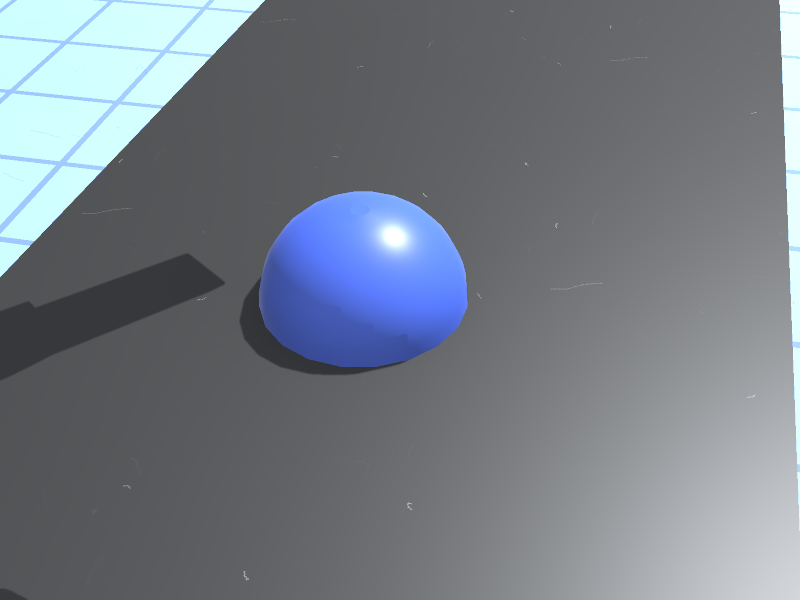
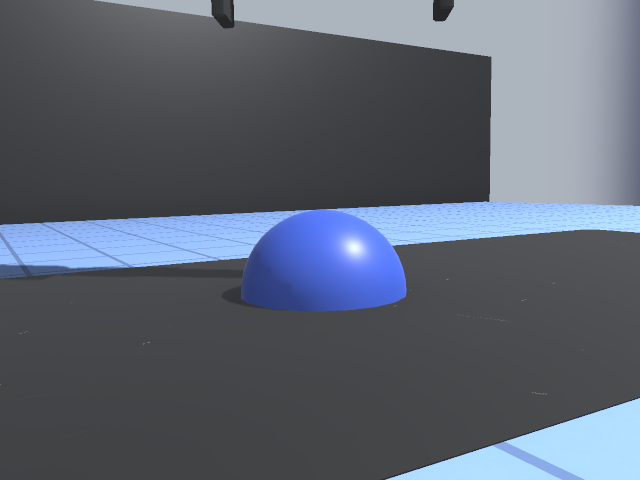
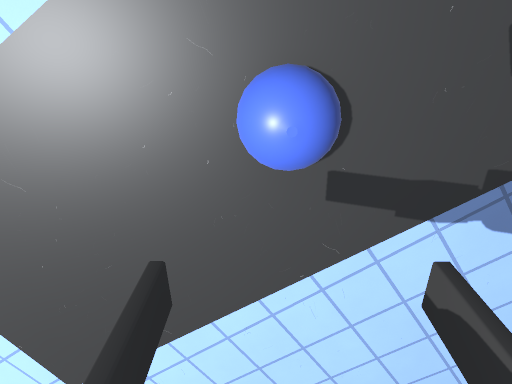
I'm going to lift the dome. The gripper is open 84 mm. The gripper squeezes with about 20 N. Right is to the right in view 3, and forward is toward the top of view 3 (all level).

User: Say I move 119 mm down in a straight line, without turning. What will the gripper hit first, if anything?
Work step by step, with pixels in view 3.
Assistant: Path of the gripper's tip: (296, 283) to (279, 162)
Height above the table: 107 mm to -12 mm
After 107 mm, a finger hits the table at (349, 155).
Answer: The table
